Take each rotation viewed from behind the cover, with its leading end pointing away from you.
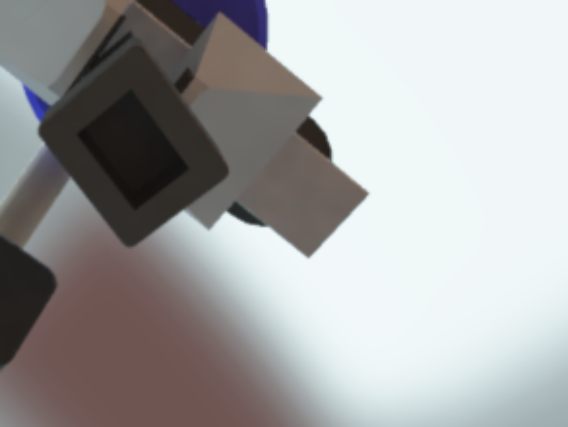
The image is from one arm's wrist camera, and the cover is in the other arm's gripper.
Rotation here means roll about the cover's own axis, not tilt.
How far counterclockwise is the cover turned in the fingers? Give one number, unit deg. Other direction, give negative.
14

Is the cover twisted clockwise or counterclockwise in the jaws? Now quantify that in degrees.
Counterclockwise, 14°
